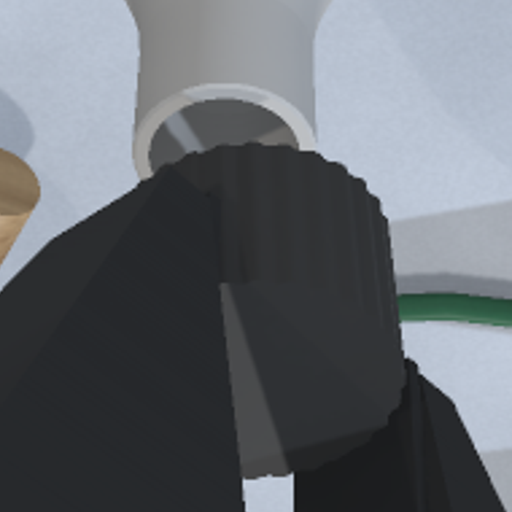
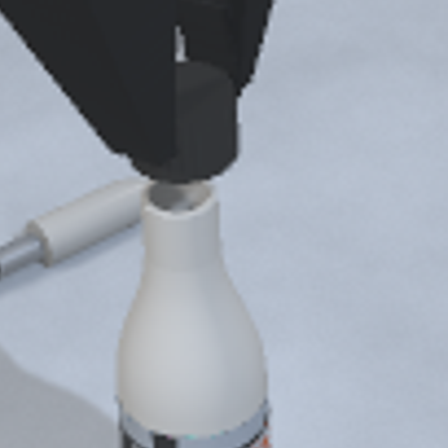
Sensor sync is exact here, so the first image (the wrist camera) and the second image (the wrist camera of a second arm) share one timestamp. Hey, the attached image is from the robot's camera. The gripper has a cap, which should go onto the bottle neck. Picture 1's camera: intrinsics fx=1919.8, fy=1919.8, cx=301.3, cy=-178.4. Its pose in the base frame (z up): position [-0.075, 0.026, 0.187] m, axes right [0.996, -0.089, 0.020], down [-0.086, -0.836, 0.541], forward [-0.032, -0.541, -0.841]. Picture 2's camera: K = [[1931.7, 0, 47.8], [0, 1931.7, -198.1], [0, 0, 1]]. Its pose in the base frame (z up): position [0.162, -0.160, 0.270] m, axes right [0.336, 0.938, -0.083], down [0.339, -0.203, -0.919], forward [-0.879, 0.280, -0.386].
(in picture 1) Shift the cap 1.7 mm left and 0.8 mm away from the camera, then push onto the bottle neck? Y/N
Yes. It's already straight, so go ahead.
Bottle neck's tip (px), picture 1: (224, 156)
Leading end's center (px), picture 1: (249, 244)
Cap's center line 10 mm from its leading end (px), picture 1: (254, 368)
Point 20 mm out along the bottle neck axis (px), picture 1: (220, 385)
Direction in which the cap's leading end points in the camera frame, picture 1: [-0.05, -0.57, 0.82]
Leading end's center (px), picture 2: (183, 150)
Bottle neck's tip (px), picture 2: (178, 193)
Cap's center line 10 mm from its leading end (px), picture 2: (178, 98)
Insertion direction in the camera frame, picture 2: [0.08, 0.92, 0.39]
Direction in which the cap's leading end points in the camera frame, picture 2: [0.11, 0.90, 0.42]
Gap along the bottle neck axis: 9.1 mm
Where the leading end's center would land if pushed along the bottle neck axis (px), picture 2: (186, 198)
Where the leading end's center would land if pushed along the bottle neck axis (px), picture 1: (250, 147)
